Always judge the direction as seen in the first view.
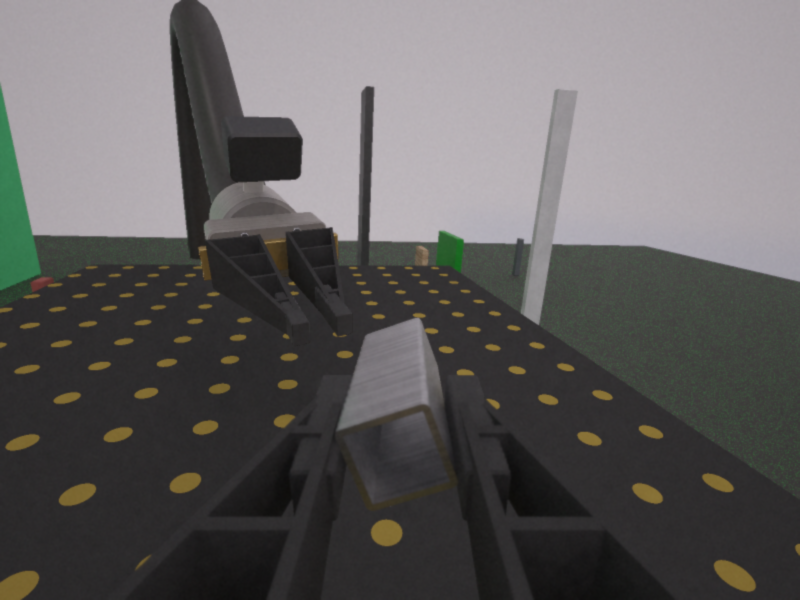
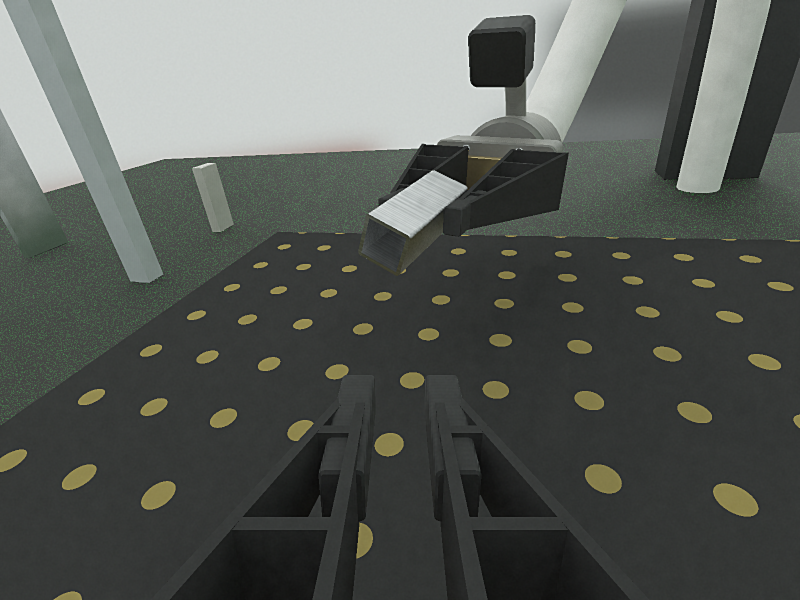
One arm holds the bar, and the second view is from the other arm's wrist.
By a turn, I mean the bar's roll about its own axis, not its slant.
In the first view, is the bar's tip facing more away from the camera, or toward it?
Away
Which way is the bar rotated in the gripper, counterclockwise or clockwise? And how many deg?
19.9° counterclockwise
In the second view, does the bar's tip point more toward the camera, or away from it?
Toward
